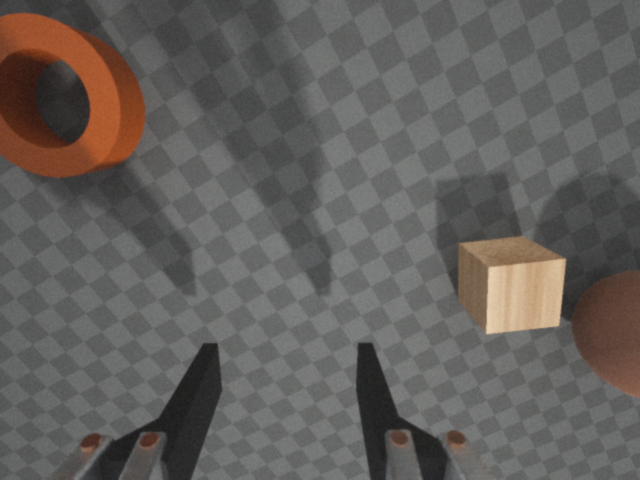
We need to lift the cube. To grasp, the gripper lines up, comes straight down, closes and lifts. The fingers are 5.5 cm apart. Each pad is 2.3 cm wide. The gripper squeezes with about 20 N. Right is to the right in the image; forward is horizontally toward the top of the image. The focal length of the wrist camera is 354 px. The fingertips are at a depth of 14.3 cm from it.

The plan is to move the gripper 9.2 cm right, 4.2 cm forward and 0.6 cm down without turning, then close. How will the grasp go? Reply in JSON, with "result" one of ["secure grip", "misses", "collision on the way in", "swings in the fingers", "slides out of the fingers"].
{"result": "secure grip"}

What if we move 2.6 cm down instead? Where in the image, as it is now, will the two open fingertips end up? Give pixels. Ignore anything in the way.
(234, 331) and (350, 330)
